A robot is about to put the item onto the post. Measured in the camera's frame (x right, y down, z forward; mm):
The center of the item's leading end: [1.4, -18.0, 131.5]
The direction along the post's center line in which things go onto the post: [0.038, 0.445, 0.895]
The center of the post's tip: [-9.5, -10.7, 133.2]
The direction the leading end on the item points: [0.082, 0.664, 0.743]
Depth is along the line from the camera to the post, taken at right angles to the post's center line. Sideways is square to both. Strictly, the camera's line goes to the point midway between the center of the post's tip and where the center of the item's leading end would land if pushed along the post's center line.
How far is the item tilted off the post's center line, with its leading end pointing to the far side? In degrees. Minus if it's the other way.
-15.5
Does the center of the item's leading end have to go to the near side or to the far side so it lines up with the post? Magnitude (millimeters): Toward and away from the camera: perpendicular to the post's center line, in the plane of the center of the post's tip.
near side, 4.4 mm
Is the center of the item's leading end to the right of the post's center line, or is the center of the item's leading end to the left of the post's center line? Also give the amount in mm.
right, 11.7 mm
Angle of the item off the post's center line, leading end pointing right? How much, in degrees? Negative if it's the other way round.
0.9
